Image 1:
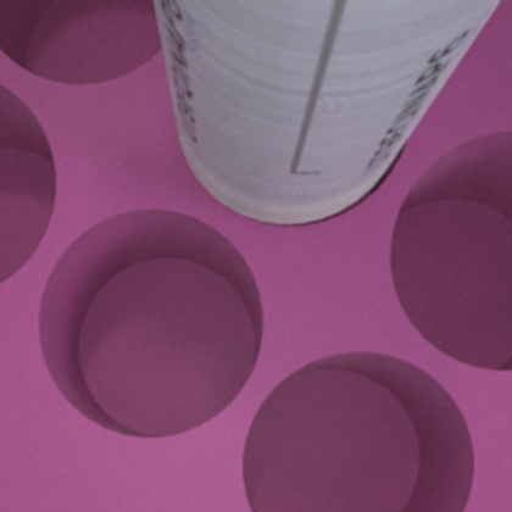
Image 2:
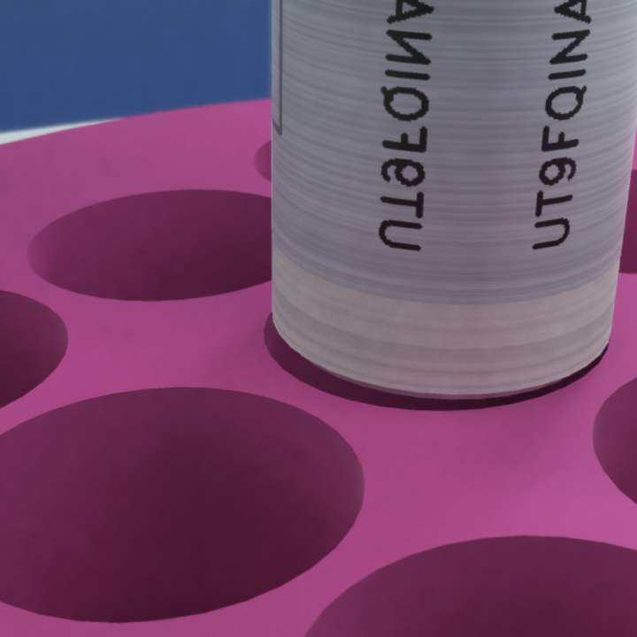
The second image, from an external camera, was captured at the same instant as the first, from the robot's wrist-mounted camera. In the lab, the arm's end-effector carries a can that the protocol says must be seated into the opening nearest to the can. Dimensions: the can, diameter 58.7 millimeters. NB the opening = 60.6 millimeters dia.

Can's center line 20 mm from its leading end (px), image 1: (298, 65)
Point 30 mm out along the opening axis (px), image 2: (436, 164)
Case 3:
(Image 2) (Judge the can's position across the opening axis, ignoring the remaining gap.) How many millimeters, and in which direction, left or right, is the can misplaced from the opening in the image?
0.8 mm, right
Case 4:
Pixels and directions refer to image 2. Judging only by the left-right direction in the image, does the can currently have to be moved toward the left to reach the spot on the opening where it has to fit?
Yes
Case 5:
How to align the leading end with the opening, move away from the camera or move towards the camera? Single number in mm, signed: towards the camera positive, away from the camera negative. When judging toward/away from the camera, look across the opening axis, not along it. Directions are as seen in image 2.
-1.3
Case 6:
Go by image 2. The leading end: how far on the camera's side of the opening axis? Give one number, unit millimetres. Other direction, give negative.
+1.3
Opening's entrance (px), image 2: (434, 326)
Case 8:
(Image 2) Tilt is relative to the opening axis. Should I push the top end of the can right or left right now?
Left
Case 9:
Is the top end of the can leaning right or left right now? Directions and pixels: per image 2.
Right
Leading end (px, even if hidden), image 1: (289, 107)
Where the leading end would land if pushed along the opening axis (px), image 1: (289, 110)
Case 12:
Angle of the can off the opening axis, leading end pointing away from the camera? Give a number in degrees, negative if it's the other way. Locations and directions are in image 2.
0
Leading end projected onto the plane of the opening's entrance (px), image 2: (439, 329)
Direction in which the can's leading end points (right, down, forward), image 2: [-0.01, 0.90, 0.44]
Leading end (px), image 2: (439, 322)
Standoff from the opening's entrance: 1.4 mm
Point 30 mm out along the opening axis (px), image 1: (309, 33)
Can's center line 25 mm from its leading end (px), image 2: (447, 188)
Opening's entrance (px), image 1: (294, 107)
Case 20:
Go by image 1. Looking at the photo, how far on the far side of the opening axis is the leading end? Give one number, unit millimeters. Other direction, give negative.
-1.1
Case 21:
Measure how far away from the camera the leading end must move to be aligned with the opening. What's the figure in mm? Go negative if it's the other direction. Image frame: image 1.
+1.1
